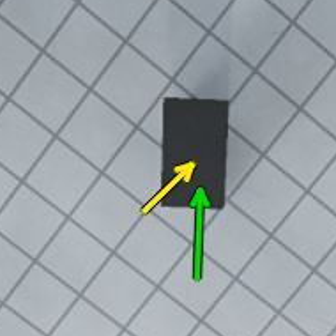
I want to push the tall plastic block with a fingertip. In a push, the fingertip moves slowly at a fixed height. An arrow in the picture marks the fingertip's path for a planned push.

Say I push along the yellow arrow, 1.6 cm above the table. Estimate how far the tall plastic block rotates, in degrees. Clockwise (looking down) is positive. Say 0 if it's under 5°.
-16
